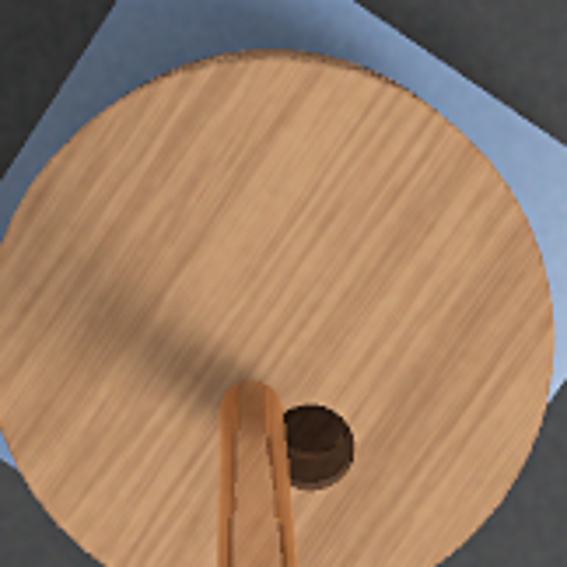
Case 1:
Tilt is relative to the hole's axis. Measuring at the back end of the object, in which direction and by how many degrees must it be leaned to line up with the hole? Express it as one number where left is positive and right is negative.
+2°
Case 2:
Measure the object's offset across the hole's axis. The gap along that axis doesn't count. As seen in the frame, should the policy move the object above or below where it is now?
Below
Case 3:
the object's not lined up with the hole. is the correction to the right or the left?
to the right
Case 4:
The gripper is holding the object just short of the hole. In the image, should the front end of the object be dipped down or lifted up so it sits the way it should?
down
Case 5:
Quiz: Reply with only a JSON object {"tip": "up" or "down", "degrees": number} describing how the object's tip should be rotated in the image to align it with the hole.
{"tip": "down", "degrees": 4}
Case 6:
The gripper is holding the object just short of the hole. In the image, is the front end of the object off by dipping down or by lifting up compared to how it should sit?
up
